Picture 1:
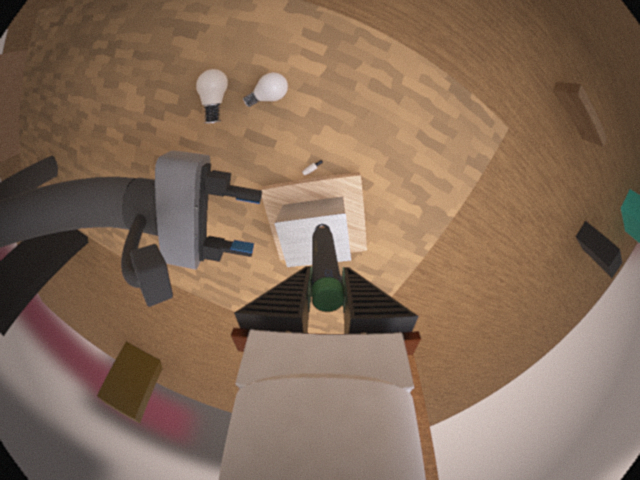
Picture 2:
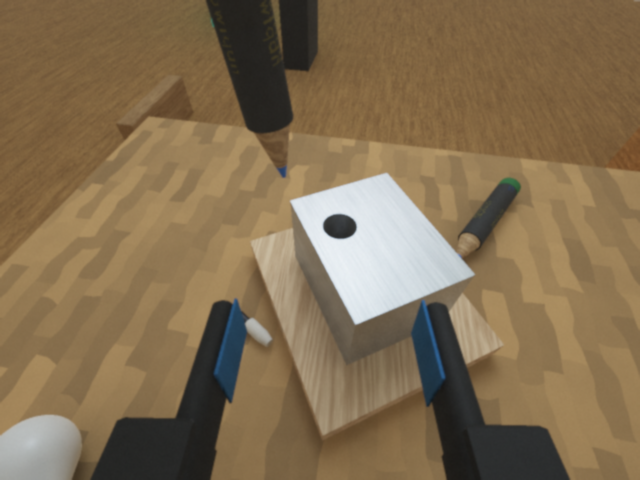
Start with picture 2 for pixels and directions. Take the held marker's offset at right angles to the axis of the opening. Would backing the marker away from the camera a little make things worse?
No
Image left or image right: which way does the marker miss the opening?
Image left
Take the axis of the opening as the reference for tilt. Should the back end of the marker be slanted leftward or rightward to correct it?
It should be slanted rightward.
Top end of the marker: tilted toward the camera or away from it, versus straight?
Away
